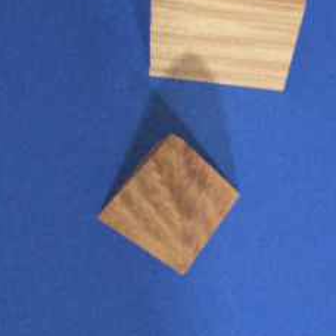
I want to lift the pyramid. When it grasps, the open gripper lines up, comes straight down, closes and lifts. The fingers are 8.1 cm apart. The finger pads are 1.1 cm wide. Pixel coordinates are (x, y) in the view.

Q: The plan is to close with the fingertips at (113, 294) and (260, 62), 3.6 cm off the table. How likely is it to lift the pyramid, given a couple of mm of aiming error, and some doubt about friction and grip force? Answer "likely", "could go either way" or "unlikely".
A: unlikely
